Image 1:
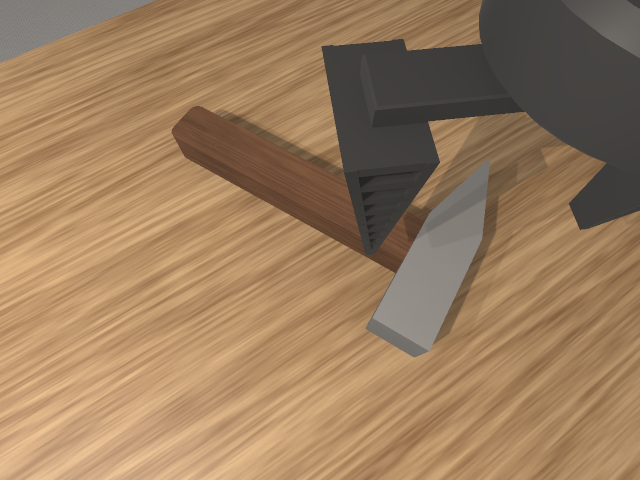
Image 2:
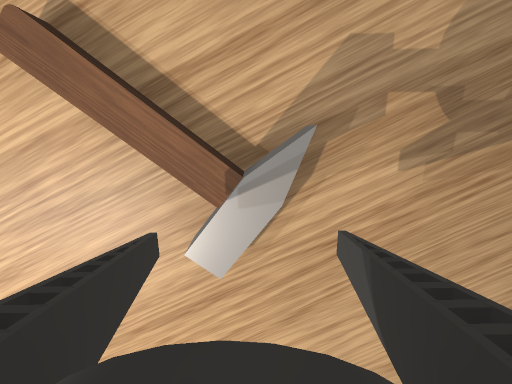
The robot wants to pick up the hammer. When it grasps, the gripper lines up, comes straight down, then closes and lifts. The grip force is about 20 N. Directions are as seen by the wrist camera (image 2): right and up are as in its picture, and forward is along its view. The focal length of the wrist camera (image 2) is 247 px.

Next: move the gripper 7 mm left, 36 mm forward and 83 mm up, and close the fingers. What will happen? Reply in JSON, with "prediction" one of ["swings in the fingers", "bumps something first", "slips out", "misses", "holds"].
{"prediction": "bumps something first"}

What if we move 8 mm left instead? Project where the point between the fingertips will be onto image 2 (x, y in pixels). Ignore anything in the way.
(230, 243)

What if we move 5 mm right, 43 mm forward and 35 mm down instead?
(257, 282)

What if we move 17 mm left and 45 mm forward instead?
(225, 229)

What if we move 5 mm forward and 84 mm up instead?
(248, 79)
